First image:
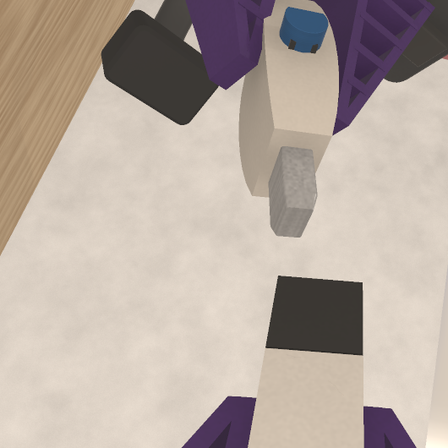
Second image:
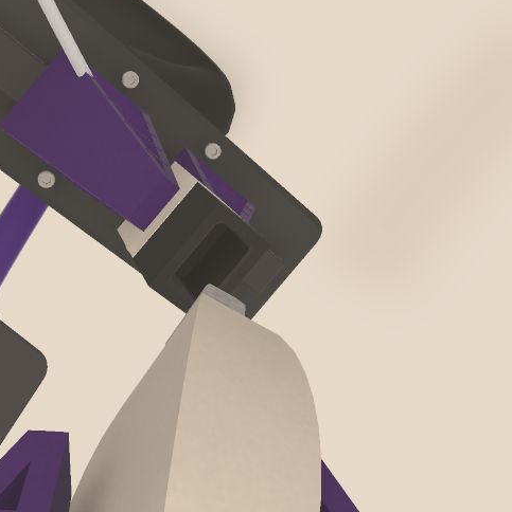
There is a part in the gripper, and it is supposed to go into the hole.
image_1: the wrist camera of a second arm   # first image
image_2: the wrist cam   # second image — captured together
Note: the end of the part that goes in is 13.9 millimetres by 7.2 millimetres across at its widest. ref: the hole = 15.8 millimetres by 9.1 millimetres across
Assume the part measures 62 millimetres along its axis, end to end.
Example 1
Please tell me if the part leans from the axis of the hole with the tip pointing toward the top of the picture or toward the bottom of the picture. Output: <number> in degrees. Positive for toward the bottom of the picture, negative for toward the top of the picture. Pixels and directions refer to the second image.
-8
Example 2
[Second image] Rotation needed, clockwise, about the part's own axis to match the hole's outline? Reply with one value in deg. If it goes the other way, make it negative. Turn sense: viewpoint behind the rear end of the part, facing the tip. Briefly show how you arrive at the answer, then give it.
Across its tip, its midline runs from (191, 307) to (221, 323)
Matched to the hole, that would run from (193, 304) to (219, 325)
So it's rolled about 12° anticlockwise
Answer: 12
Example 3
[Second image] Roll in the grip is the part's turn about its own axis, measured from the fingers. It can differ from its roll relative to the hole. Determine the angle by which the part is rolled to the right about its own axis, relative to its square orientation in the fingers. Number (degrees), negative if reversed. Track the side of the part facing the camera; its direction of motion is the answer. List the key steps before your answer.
Across its tip, its midline runs from (191, 307) to (221, 323)
Square in the fingers, that would run from (189, 313) to (223, 317)
So it's rolled about 26° to the right
Answer: 26
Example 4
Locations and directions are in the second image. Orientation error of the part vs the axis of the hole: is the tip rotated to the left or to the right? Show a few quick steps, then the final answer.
Tip at (206, 315)
30 mm back along its center line: (186, 447)
If it were straight, that would be at (272, 412)
The difference has a component of 81.4 px to the left
At about 7.7 px/mm, that's 81.4 / 7.7 = 10.6 mm
Its rear end leans asin(10.6 / 30) = 21° that way, so its tip points to the right
Answer: Right
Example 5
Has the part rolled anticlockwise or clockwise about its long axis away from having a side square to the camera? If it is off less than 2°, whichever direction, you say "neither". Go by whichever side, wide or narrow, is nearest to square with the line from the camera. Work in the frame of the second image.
Clockwise
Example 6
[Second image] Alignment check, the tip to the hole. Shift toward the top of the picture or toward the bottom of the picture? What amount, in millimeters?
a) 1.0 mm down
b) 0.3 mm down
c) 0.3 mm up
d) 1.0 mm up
a
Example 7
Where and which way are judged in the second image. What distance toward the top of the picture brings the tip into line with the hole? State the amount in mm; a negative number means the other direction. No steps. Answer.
-1.0
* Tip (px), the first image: (294, 223)
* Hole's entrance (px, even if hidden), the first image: (316, 323)
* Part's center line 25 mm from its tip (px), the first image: (287, 134)
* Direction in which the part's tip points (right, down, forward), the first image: [0.11, 0.81, -0.58]
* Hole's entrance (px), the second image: (211, 265)
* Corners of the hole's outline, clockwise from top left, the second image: (220, 220), (253, 247), (201, 308), (167, 283)
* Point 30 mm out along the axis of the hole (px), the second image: (264, 330)
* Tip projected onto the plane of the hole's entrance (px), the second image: (171, 264)
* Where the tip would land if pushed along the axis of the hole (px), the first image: (281, 302)
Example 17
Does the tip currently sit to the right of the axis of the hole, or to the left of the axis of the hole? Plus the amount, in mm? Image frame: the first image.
Left, 6.7 mm
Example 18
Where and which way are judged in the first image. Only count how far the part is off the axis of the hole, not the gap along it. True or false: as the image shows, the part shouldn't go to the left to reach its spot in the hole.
True
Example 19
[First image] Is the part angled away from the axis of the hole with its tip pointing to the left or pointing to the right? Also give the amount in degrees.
Right, 10°
